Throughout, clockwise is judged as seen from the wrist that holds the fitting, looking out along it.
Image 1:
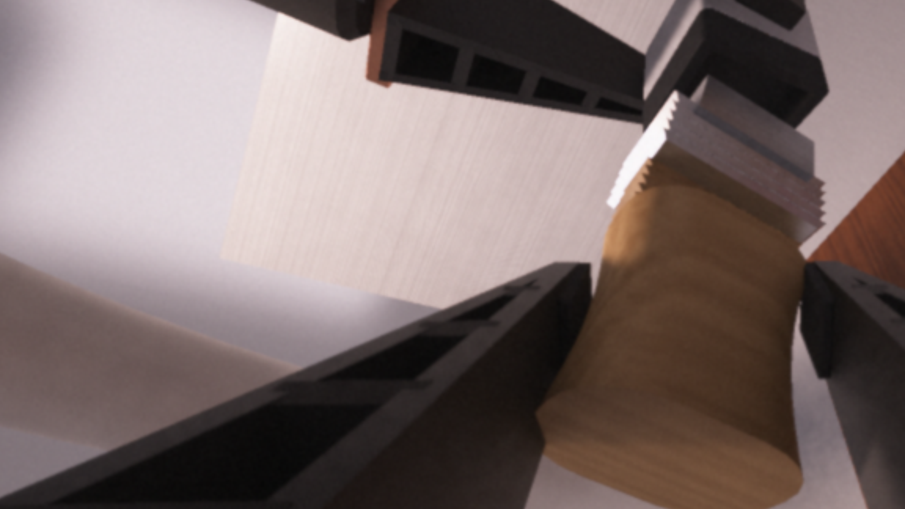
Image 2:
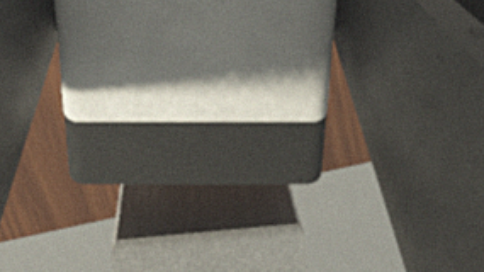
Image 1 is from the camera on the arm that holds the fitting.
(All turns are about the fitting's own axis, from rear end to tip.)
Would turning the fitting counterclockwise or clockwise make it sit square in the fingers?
counterclockwise
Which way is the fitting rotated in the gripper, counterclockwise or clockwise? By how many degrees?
31 degrees clockwise
